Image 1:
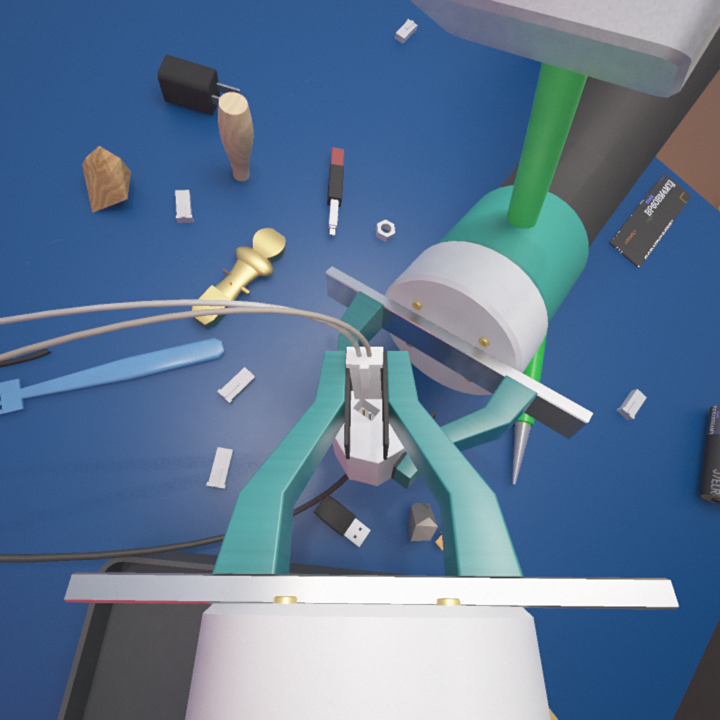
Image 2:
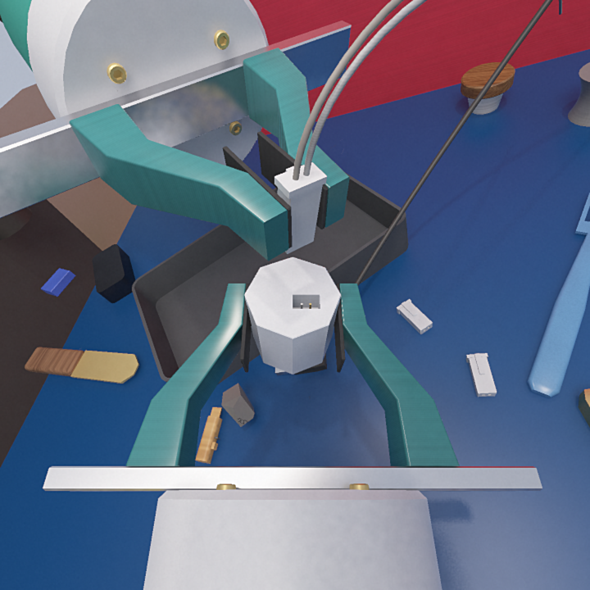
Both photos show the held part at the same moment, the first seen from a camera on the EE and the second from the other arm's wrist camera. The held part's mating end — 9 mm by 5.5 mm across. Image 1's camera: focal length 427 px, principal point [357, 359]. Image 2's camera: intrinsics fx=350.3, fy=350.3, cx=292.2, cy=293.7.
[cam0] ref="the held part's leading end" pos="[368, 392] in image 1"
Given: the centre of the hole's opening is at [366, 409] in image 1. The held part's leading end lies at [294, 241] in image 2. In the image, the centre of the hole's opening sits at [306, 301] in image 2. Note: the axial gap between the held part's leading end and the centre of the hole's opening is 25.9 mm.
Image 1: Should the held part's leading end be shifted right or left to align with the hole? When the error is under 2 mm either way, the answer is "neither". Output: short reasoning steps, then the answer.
Tip at [368, 392], hole at [366, 409]
Gap along the axis ≈ 25.9 mm
Pushed straight in, it lands at [368, 422]
Its miss has a component of 2.0 px right
Scale that way ≈ 2.57 px/mm
Offset = 2.0 / 2.57 = 0.8 mm
So: neither
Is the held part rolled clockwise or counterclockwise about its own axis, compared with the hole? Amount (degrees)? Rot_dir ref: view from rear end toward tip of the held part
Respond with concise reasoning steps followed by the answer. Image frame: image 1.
Across its tip, its midline runs from [355, 392] to [381, 392]
Matched to the hole, that would run from [357, 385] to [379, 399]
So it's rolled about 34° counterclockwise
So: counterclockwise, 34 degrees
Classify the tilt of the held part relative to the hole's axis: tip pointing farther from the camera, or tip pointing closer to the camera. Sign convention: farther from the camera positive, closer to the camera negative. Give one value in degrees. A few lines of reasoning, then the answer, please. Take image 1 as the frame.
Tip at [368, 392]
20 mm back along its center line: [365, 360]
If it were straight, that would be at [368, 362]
The difference has a component of 2.1 px farther from the camera
At about 2.92 px/mm, that's 2.1 / 2.92 = 0.7 mm
Its rear end leans asin(0.7 / 20) = 2° that way, so its tip points closer to the camera
So: -2
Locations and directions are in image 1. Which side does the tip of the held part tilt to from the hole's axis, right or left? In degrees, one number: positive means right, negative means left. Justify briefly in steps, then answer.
Tip at [368, 392]
20 mm back along its center line: [365, 360]
If it were straight, that would be at [368, 362]
The difference has a component of 3.0 px left
At about 3.39 px/mm, that's 3.0 / 3.39 = 0.9 mm
Its rear end leans asin(0.9 / 20) = 3° that way, so its tip points right
So: 3
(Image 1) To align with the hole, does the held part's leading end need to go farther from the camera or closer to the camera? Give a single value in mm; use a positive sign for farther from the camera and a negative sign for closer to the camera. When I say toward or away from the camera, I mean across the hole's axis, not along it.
5.5
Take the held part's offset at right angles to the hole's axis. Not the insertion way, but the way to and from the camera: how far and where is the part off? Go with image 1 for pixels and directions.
5.5 mm too close to the camera
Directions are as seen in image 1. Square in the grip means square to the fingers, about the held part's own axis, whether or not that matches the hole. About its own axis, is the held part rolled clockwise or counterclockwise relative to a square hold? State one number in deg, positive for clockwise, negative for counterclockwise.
2
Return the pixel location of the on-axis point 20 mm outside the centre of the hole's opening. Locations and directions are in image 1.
[366, 385]
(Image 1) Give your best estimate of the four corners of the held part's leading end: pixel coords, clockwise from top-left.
[355, 385], [382, 385], [381, 400], [354, 399]
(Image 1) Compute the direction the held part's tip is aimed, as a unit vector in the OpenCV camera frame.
[0.07, 0.54, 0.84]
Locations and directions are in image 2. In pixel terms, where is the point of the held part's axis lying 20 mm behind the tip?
[300, 185]
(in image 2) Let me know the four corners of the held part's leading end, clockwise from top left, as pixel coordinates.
[276, 241], [302, 229], [313, 241], [287, 254]
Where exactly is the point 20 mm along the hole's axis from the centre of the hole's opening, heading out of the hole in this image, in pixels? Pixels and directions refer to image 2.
[308, 265]
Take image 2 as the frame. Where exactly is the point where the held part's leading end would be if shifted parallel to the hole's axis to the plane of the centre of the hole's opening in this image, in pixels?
[294, 292]
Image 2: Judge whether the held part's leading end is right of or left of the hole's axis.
left
